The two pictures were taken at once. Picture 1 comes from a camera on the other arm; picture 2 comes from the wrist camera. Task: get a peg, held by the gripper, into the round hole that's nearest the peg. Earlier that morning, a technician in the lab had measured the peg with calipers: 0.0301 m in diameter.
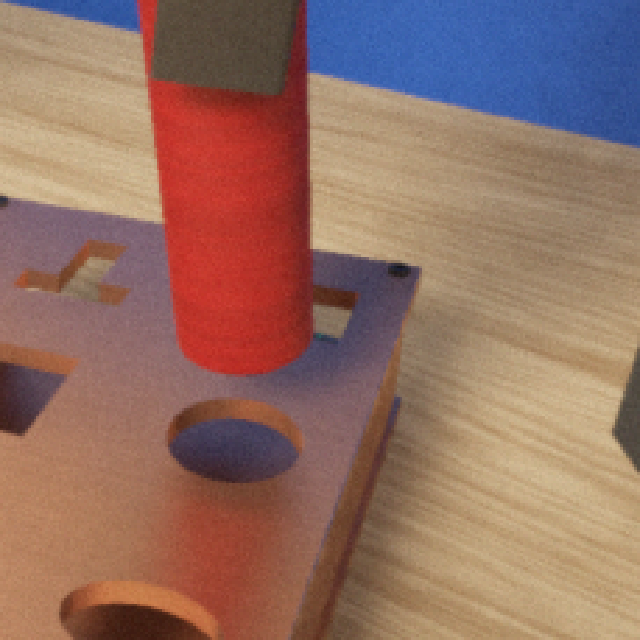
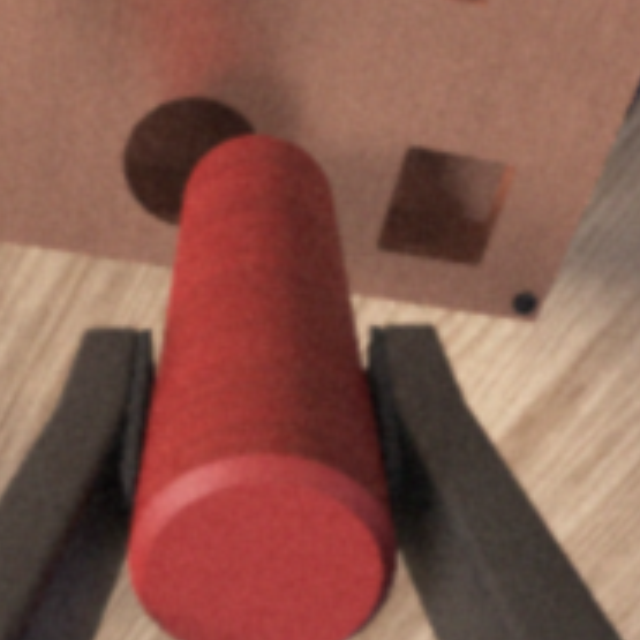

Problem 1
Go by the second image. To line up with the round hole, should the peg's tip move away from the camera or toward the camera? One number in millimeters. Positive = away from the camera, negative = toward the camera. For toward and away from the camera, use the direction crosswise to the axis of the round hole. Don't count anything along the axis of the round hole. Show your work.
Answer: The second image: tip at [258, 204], round hole at [193, 164]
The first image: tip at [245, 338], round hole at [234, 438]
Let g be the gap along the axis, d the offset away from the second image's camera, and s the offset to the right in the second image
s ≈ 12.1 mm
In the second image it looks 9.2 mm out along the axis: 0.41 g + 0.91 d - 0.06 s = 9.2
In the first image it looks 22.3 mm out along the axis: 0.78 g + 0.06 d + 0.62 s = 22.3
Solving: g = 18.8 mm, d = 2.4 mm
So: -2.4
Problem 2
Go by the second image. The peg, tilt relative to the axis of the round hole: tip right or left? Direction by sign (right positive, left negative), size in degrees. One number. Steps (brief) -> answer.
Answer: Tip at [258, 204]
50 mm back along its center line: [260, 314]
If it were straight, that would be at [288, 338]
The difference has a component of 23.8 px left
At about 6.1 px/mm, that's 23.8 / 6.1 = 3.9 mm
Its rear end leans asin(3.9 / 50) = 4° that way, so its tip points right
So: 4
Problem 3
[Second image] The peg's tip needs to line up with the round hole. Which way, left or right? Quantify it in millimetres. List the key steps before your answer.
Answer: Tip at [258, 204], round hole at [193, 164]
Gap along the axis ≈ 18.7 mm
Pushed straight in, it lands at [250, 165]
Its miss has a component of 55.7 px right
Scale that way ≈ 4.62 px/mm
Offset = 55.7 / 4.62 = 12.1 mm
So: Left, 12.1 mm
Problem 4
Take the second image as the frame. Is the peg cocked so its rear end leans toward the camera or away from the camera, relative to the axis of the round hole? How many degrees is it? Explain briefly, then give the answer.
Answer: Tip at [258, 204]
50 mm back along its center line: [260, 314]
If it were straight, that would be at [288, 338]
The difference has a component of 27.1 px toward the camera
At about 5.11 px/mm, that's 27.1 / 5.11 = 5.3 mm
Its rear end leans asin(5.3 / 50) = 6° that way, so its tip points away from the camera
So: Toward, 6°
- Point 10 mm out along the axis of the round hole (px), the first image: [236, 402]
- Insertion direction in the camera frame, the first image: [0.03, 0.83, 0.56]
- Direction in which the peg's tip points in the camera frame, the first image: [0.14, 0.77, 0.62]
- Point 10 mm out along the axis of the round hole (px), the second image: [195, 184]
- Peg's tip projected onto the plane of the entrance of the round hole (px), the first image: [241, 405]
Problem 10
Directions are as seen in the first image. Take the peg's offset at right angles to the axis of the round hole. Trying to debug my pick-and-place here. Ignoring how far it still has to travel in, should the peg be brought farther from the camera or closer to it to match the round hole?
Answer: Closer
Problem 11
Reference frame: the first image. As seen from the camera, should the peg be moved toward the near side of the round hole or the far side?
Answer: near
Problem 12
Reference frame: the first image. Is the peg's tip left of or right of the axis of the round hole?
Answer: Right
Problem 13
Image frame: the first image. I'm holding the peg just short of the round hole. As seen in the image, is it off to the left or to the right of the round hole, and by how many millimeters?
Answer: To the right, 1.2 mm
